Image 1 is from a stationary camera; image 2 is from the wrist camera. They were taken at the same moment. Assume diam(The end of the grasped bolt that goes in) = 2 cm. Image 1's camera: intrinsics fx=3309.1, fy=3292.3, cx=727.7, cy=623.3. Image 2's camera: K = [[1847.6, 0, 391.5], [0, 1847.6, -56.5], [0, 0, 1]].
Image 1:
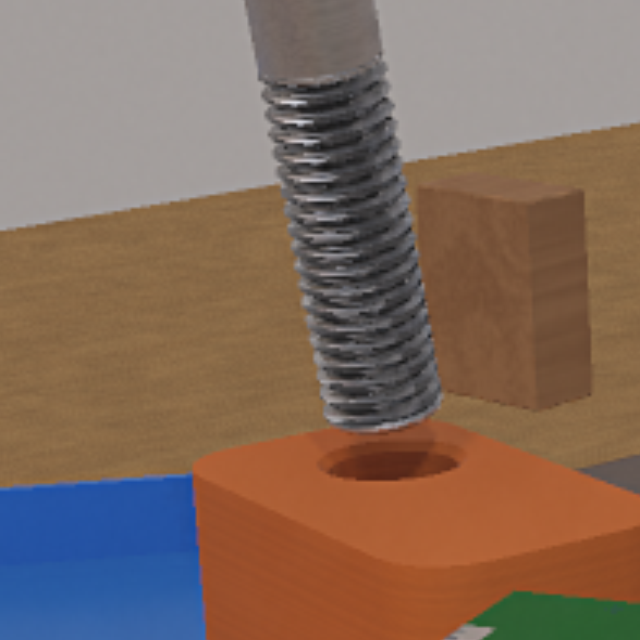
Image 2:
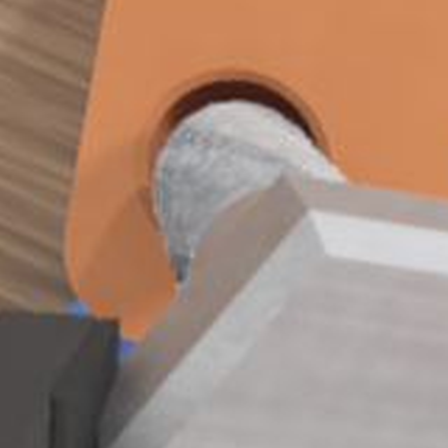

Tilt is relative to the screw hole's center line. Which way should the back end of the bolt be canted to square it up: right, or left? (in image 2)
It should be canted left.
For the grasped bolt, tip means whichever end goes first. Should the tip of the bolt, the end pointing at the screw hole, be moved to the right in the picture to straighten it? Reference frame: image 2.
Yes
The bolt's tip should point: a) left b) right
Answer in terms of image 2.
b
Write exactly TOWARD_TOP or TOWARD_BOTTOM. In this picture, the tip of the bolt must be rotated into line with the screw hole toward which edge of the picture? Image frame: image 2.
TOWARD_TOP
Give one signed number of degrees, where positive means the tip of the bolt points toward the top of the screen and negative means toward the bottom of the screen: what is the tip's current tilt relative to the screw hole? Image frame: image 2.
-4
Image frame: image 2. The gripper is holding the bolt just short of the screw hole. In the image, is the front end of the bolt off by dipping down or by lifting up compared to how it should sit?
down
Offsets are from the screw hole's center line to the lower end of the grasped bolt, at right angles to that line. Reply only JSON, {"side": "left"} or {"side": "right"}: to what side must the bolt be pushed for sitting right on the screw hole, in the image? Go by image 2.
{"side": "left"}
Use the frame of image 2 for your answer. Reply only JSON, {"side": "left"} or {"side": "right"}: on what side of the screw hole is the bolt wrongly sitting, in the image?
{"side": "right"}
